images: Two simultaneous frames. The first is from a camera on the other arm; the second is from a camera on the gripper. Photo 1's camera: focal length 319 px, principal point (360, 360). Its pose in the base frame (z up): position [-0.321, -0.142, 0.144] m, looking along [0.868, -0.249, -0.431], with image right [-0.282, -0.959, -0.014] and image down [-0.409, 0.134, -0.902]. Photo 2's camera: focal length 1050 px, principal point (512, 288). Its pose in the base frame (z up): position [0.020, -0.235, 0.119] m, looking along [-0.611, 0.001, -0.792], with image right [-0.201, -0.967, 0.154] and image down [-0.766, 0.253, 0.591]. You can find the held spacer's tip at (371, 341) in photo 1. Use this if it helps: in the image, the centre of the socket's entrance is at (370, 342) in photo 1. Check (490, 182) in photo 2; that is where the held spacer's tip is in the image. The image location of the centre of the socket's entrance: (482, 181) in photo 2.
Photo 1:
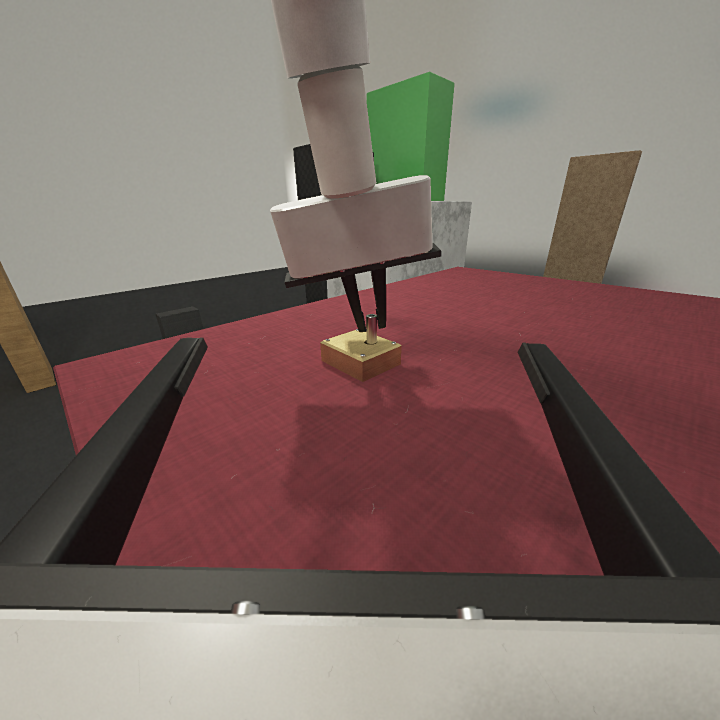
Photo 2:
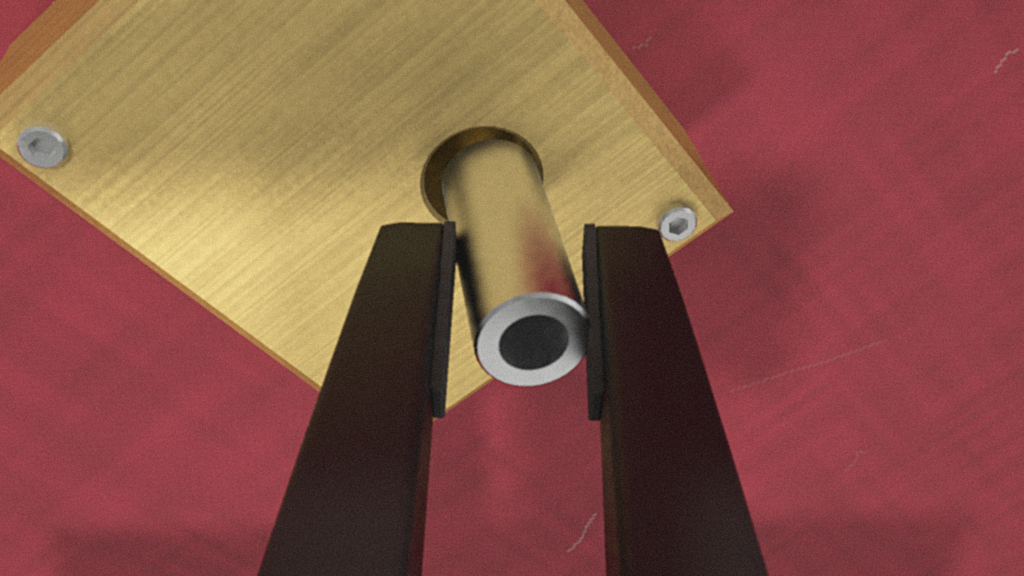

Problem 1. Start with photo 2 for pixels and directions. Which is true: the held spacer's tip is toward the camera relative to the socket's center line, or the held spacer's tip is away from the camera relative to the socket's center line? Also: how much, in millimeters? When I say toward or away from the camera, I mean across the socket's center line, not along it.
0.3 mm away
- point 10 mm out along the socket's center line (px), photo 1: (370, 332)
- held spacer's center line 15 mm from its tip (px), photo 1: (371, 327)
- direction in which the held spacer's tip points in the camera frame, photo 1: [0.01, 0.90, 0.43]
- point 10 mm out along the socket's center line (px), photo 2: (495, 232)
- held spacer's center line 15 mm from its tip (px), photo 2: (512, 262)
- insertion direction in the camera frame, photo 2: [-0.15, -0.59, 0.79]
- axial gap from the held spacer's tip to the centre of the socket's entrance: 0.2 mm
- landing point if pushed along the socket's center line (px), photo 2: (490, 181)
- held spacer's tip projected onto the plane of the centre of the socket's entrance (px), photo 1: (371, 342)

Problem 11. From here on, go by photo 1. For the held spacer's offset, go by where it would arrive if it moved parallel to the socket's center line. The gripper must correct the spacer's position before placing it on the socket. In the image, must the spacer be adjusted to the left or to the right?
To the left

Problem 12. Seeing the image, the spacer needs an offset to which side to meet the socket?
The left
